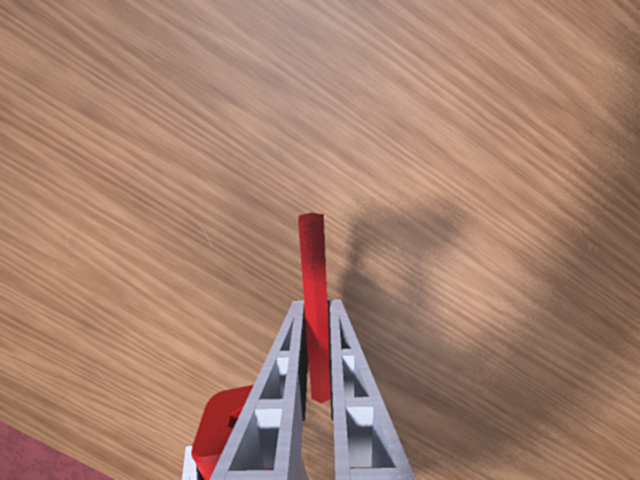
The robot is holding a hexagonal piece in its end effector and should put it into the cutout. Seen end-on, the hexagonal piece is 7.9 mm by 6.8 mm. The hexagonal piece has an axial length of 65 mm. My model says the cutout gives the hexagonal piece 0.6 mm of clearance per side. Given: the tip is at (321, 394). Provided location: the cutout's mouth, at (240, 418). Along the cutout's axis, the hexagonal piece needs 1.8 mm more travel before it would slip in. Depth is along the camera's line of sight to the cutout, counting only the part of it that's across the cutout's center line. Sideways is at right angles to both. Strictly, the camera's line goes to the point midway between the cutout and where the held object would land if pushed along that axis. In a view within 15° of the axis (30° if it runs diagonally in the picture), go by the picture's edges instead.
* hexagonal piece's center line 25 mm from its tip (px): (318, 336)
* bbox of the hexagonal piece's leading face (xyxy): [311, 385, 331, 403]
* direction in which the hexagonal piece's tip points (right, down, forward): [0.04, 0.91, 0.42]
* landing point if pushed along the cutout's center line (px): (322, 397)
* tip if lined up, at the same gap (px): (238, 414)

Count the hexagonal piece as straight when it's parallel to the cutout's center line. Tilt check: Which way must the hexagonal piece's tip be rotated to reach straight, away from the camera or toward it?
The tip must be rotated 4.5° toward the camera.

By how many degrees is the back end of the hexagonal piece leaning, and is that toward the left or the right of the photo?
10.1°, toward the right.

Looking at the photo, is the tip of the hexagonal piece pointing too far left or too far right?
It's pointing too far left.
